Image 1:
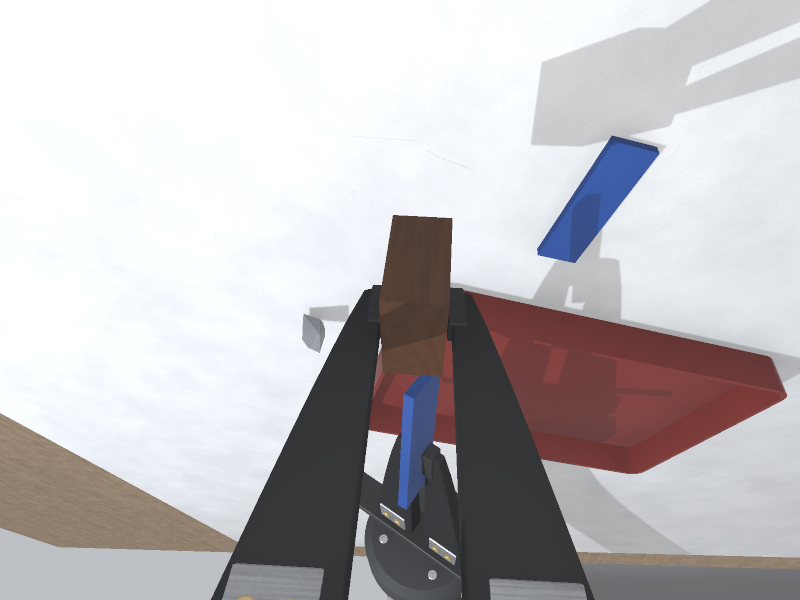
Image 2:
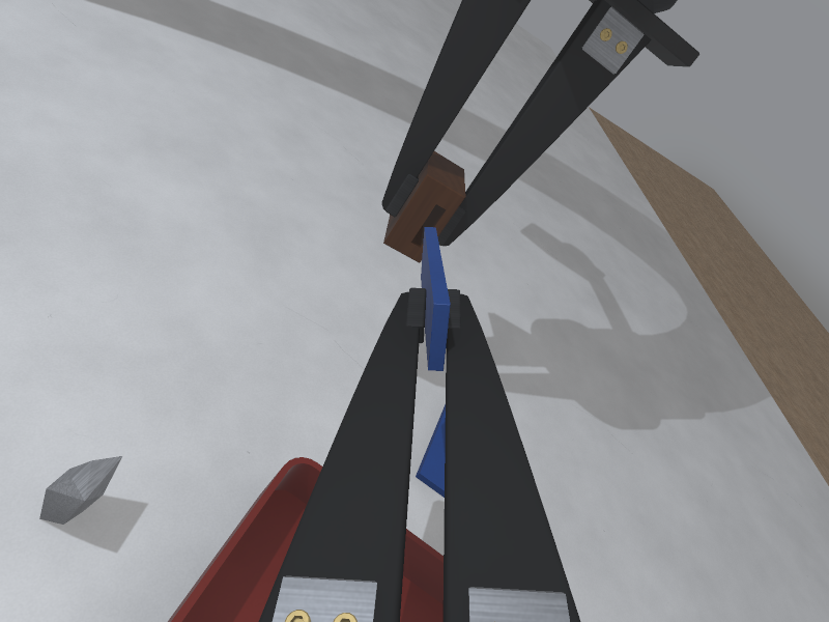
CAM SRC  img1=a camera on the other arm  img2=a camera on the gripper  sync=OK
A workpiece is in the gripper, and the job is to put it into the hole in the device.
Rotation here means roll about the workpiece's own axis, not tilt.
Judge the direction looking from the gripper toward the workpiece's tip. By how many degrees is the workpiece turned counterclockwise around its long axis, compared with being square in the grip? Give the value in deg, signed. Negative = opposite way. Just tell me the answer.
-2
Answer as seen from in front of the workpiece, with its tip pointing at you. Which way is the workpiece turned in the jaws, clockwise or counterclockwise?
counterclockwise
